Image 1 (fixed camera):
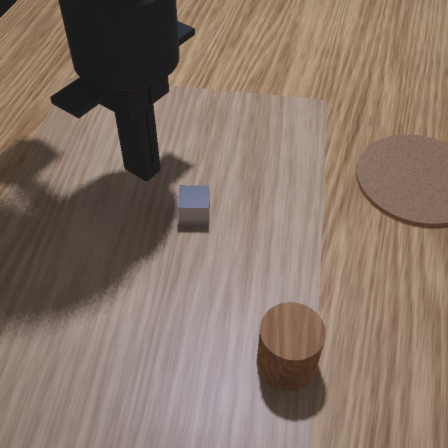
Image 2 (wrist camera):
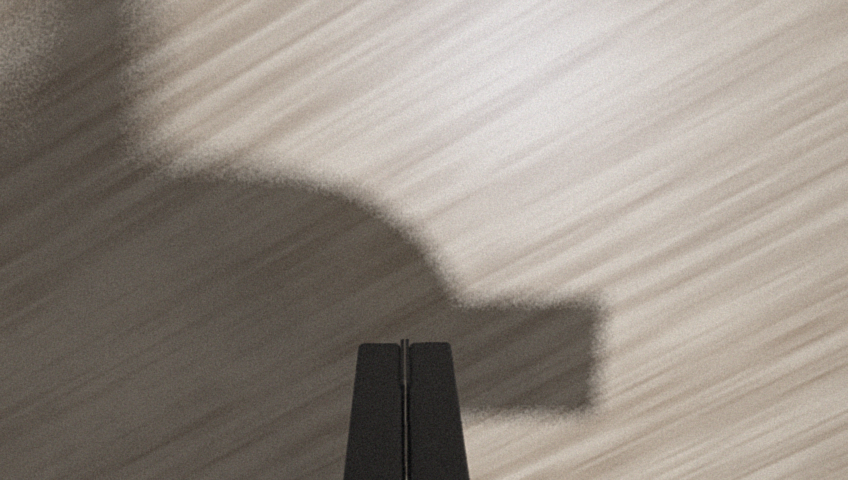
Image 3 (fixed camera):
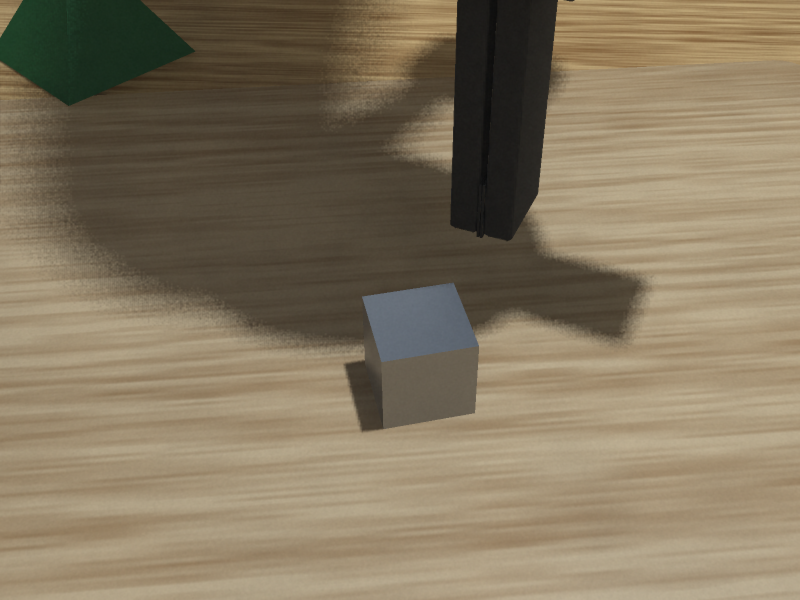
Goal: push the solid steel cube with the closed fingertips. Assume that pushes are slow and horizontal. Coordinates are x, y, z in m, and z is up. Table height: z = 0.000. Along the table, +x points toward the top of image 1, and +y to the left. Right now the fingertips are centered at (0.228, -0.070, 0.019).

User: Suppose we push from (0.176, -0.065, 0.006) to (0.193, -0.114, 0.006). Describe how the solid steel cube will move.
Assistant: It slides, and turns counterclockwise by about 55° (seen from above).
